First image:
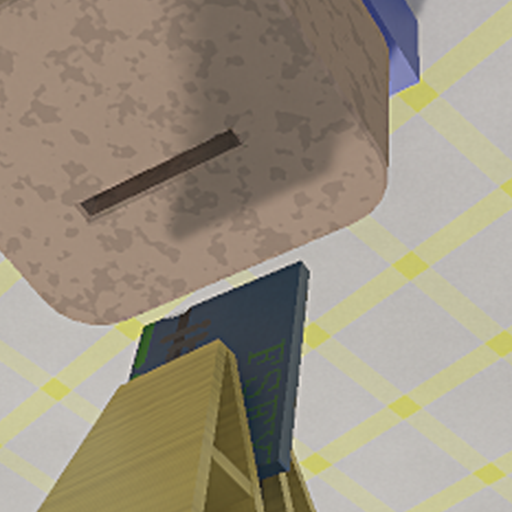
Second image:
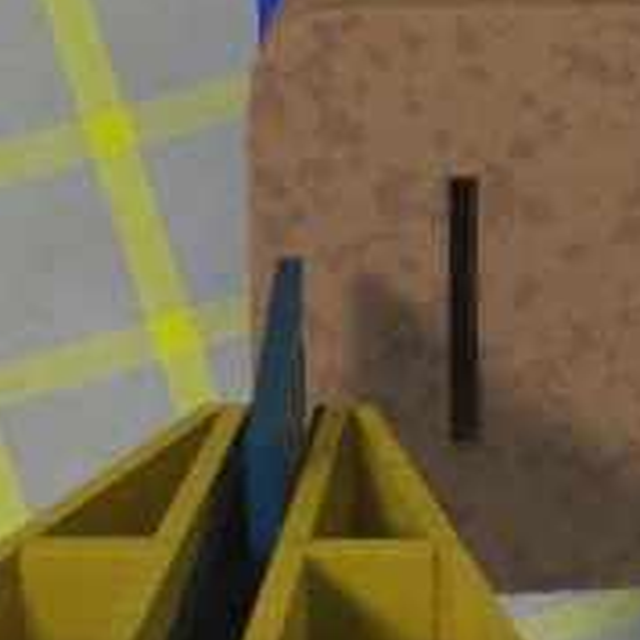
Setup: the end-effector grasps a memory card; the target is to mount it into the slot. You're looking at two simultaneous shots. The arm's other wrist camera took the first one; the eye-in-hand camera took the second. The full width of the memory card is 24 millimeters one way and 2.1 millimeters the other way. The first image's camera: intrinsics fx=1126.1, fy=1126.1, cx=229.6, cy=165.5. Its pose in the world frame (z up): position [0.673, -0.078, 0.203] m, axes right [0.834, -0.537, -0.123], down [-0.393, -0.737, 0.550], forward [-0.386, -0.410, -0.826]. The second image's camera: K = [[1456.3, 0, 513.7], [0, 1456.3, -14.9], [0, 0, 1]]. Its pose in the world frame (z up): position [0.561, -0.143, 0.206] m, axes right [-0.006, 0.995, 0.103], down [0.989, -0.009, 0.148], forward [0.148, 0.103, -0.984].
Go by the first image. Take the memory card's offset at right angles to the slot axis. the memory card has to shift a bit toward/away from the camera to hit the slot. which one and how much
toward, 8.4 mm
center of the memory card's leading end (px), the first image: (224, 298)
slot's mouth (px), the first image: (157, 176)
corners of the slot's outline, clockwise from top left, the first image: (78, 205), (230, 131), (241, 146), (89, 219)
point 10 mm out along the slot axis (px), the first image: (143, 222)
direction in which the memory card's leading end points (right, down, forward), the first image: [0.12, -0.55, 0.83]
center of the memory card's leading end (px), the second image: (292, 399)
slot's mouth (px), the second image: (464, 314)
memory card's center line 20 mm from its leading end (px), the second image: (279, 528)
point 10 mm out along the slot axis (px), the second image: (473, 359)
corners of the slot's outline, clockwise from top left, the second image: (450, 180), (479, 179), (478, 444), (450, 445)
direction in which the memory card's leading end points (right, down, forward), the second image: [-0.10, -0.15, 0.98]
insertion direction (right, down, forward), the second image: [-0.10, -0.15, 0.98]
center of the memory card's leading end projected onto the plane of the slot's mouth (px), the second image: (298, 348)
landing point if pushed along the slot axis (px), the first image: (234, 248)

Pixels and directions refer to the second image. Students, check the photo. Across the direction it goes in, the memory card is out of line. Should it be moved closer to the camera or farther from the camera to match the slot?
Closer

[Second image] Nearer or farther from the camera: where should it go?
nearer
